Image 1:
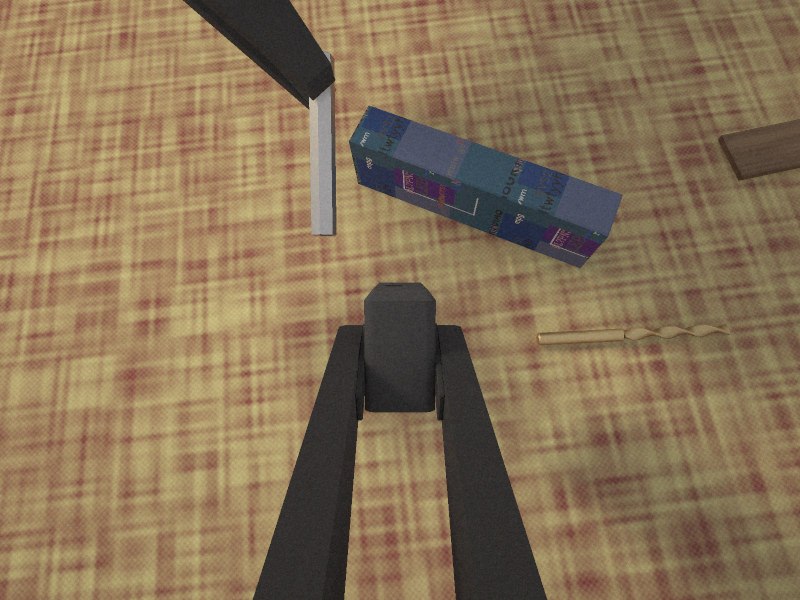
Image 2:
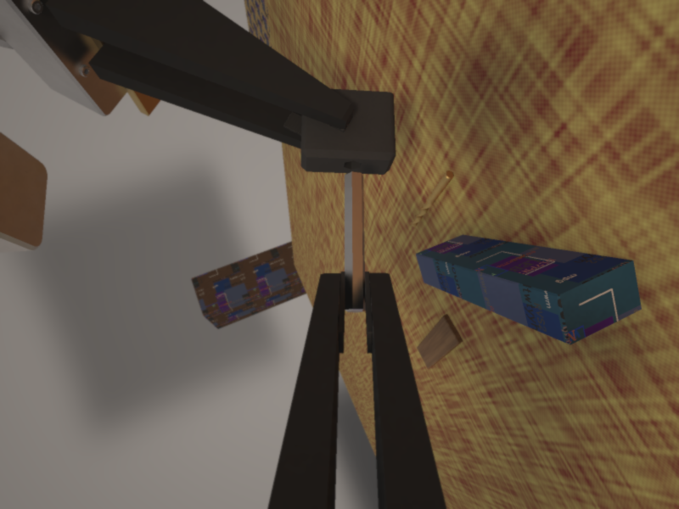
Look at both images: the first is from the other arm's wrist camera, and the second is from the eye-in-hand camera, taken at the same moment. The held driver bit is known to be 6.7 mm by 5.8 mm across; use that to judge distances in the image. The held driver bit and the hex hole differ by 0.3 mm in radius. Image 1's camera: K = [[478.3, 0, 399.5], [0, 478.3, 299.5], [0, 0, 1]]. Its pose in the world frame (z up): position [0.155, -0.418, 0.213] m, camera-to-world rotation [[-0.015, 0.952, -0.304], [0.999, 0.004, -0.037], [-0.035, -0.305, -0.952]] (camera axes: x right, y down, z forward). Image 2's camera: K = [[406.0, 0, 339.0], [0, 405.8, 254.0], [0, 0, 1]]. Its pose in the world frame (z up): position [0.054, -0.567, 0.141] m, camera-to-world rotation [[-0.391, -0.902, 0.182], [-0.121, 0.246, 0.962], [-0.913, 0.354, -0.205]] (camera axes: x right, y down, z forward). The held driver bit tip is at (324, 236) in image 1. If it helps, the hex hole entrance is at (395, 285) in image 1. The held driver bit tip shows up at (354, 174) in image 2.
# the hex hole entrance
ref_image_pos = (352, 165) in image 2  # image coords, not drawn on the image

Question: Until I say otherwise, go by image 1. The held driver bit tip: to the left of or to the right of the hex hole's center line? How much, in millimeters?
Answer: 19.0 mm left
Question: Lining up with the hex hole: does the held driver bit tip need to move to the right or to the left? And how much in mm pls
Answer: 19.0 mm right
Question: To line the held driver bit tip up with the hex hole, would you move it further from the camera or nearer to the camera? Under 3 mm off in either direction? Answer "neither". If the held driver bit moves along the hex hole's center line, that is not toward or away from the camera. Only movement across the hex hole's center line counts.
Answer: neither
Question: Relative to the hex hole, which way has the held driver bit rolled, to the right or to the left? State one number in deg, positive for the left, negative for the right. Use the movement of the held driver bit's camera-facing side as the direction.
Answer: -19
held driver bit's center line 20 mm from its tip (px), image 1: (323, 158)
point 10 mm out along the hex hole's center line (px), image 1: (395, 248)
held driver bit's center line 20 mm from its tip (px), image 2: (354, 231)
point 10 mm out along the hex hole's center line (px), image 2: (352, 188)
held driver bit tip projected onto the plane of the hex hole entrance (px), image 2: (353, 139)
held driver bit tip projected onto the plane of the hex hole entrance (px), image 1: (324, 286)
